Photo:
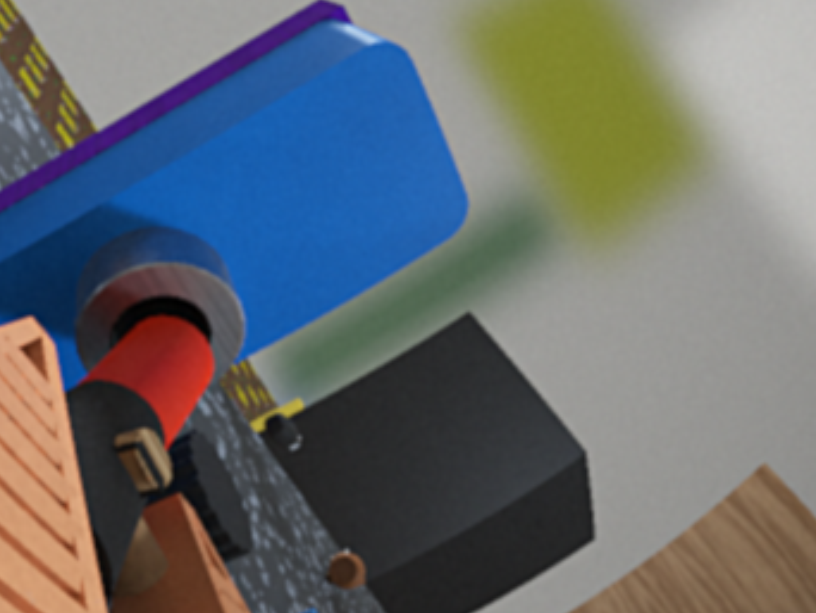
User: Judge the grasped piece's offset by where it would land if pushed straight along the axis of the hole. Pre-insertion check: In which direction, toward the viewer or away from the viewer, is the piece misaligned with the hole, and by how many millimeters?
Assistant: Away from the viewer, 2 mm
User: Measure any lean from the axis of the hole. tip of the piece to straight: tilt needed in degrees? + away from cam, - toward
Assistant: -13°
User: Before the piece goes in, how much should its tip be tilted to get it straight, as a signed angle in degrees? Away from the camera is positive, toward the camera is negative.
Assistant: -13°
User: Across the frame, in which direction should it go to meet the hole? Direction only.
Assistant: left
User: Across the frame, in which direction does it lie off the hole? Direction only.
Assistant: right
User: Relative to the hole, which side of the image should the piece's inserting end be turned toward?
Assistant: Left
